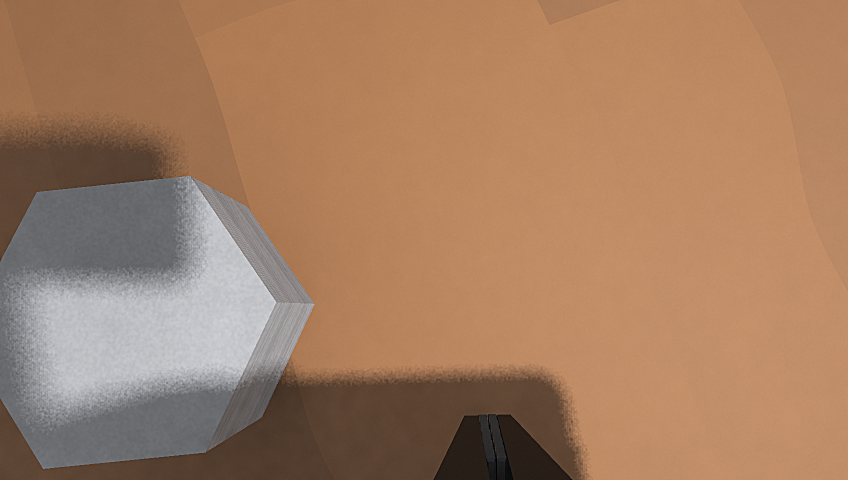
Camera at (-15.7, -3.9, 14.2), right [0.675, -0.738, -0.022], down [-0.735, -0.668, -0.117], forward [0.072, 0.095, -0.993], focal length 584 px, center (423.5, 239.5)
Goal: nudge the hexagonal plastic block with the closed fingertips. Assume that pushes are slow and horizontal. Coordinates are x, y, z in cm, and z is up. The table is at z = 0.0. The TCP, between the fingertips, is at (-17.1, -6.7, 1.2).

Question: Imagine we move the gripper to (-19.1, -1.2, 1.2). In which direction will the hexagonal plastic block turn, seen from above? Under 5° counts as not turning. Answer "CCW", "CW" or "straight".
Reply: straight
